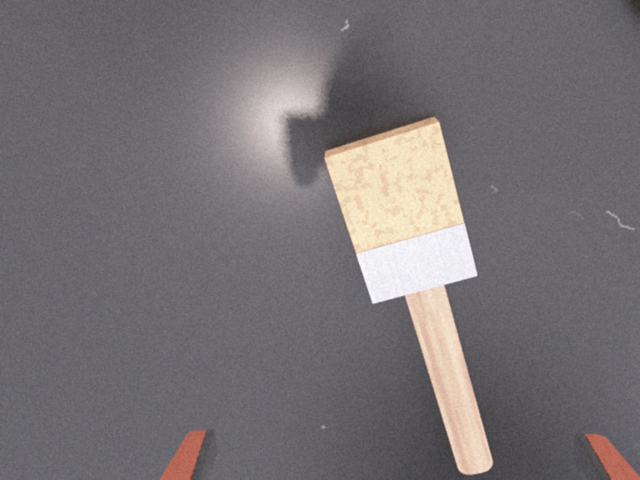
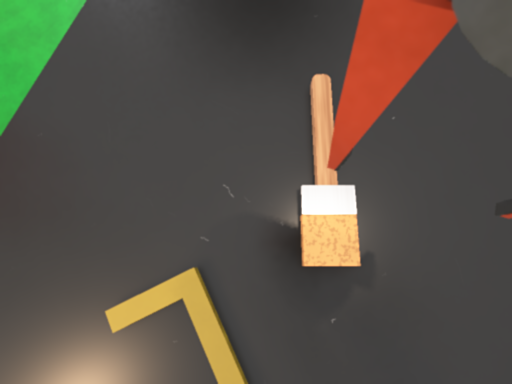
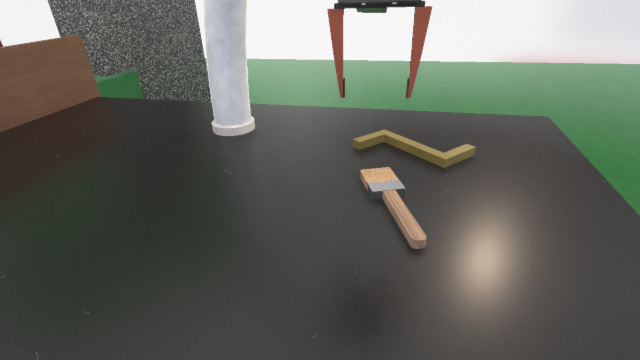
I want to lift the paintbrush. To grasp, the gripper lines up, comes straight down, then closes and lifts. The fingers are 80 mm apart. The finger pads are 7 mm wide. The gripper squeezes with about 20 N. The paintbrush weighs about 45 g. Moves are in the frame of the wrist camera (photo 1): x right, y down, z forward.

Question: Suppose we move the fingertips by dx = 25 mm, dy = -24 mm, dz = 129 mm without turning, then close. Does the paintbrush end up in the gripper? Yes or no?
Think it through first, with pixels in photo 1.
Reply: Open fingertips: [322, 286] and [497, 285]
Their height above the table: 8 mm
Way in: clear.
The fingers overlap it by 5 mm from their tips.
Width at the pads: 35 mm
Once gripped, the pads press on it about 15° from head-on.
Weight: about 45 g
Center of mass: [423, 285], 6 mm horizontally from the middle of where it's gripped
The pads can hold that.
Answer: Yes
